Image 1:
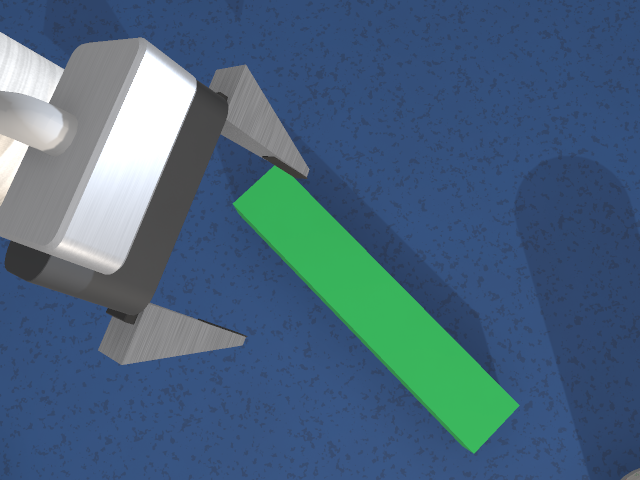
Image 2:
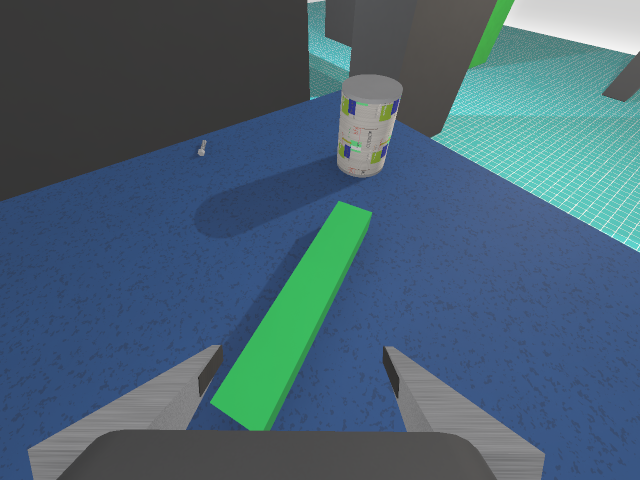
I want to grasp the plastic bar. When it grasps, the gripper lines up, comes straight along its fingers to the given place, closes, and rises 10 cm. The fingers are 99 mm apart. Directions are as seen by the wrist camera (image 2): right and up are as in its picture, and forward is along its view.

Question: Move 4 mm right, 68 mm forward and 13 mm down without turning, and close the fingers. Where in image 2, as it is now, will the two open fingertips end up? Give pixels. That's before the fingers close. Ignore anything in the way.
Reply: (257, 331) and (366, 332)

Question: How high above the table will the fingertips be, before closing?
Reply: 10 mm

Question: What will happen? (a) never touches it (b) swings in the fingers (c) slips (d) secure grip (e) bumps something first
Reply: e

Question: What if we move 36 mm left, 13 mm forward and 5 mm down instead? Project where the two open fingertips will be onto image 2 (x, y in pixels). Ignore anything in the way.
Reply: (177, 350) and (324, 352)

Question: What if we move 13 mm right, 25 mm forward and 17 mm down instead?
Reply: (254, 359) and (391, 360)

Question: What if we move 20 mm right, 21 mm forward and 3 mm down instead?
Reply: (263, 342) and (403, 343)

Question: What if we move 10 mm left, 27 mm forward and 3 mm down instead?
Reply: (224, 339) and (359, 340)
